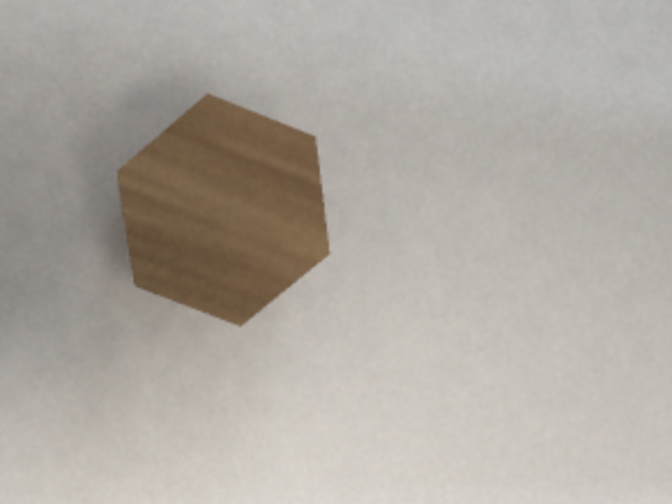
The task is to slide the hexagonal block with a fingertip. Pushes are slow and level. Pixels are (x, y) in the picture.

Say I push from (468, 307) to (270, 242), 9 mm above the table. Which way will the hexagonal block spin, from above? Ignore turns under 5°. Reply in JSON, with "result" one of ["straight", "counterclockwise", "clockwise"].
{"result": "straight"}
